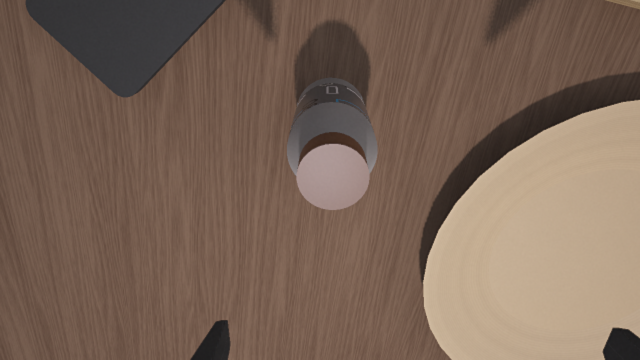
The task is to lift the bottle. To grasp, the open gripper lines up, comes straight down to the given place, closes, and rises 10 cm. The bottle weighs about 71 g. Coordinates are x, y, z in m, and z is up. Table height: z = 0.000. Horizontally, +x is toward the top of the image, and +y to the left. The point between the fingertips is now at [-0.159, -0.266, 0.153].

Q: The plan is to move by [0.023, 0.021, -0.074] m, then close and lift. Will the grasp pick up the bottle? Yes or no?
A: Yes
